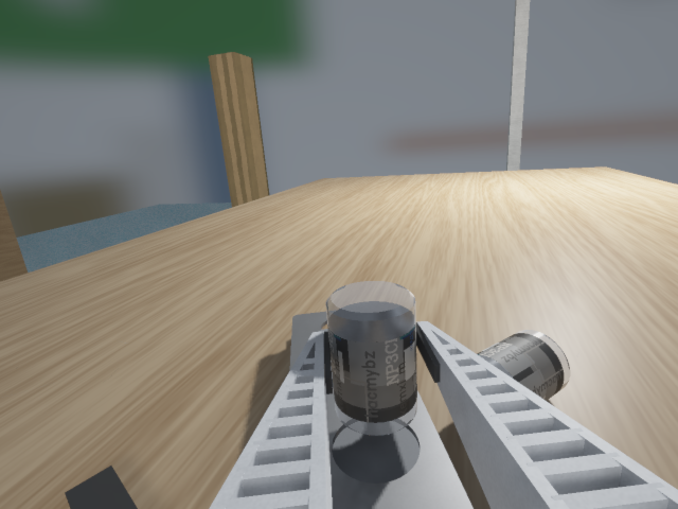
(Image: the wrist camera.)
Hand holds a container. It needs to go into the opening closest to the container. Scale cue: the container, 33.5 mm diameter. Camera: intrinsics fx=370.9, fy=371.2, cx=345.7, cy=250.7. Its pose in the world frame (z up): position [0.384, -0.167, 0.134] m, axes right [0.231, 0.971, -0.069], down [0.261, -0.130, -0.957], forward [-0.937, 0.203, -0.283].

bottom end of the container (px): x=376, y=408
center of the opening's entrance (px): x=375, y=444
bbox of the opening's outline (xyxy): [331, 413, 419, 483]
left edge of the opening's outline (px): x=331, y=445
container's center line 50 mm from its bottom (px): x=370, y=296
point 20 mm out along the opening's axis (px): x=372, y=401
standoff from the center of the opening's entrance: 9 mm
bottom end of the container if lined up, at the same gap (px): x=374, y=425
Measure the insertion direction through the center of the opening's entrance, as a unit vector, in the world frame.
[0.00, 0.00, -1.00]
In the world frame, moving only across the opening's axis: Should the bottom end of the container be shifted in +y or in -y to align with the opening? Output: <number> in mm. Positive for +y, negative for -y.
-4
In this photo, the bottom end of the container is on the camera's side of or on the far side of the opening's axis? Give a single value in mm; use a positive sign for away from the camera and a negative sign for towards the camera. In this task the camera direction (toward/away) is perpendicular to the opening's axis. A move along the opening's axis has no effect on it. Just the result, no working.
9
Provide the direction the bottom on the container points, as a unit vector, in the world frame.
[0.00, 0.00, -1.00]
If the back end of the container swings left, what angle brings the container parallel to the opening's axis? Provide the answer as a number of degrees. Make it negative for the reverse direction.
0
